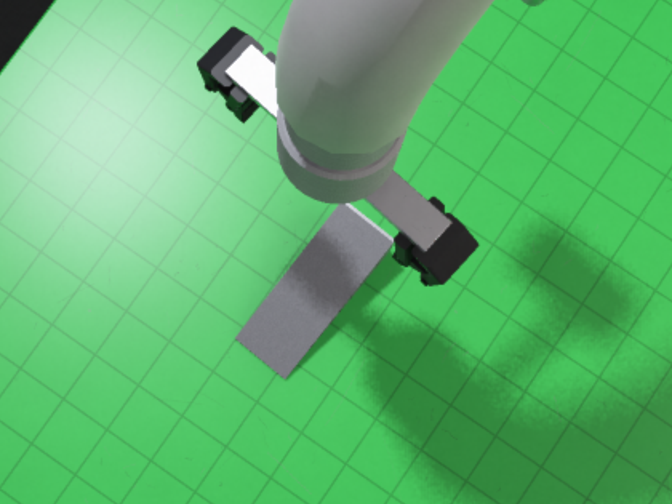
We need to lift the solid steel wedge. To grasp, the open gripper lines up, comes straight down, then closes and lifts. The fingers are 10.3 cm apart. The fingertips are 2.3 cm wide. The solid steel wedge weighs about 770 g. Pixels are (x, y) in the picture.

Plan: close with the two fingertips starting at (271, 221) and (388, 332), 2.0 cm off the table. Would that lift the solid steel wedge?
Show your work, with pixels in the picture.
Way in: clear.
The fingers overlap it by 1.1 cm from their tips.
Width at the pads: 4.3 cm
Once gripped, the pads press on it head-on.
Weight: about 770 g
Center of mass: (328, 272), 0.2 cm horizontally from the middle of where it's gripped
The pads can hold that.
Answer: Yes
